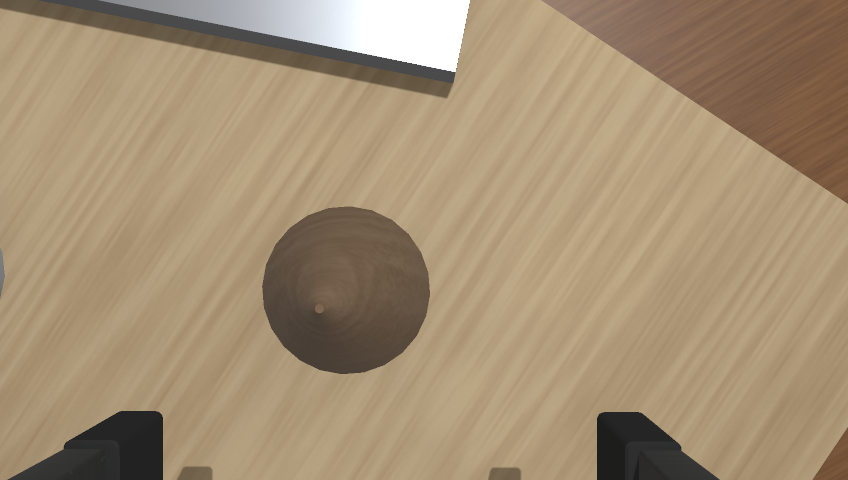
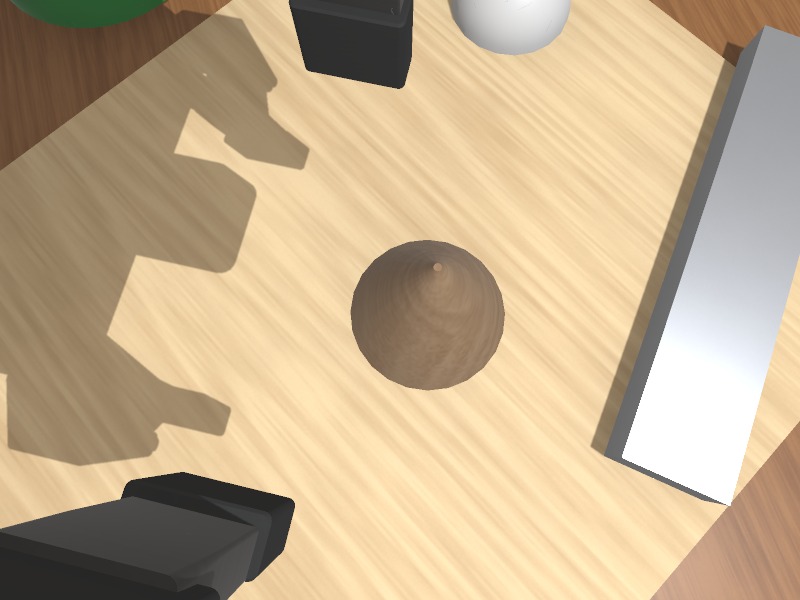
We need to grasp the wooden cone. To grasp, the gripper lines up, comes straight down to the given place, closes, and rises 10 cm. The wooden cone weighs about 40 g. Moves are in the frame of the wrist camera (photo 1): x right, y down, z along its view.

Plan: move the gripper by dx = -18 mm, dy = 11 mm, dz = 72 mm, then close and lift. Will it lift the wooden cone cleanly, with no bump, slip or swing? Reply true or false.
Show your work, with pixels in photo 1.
Open fingertips: (198, 423) and (482, 424)
Their height above the table: 33 mm
Way in: clear.
Between the pads: nothing. They close 15 mm to the side of it.
Answer: false

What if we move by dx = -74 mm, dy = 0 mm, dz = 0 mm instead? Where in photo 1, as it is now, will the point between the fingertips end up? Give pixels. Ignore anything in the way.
(37, 467)

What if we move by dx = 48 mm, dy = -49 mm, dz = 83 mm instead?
(536, 239)
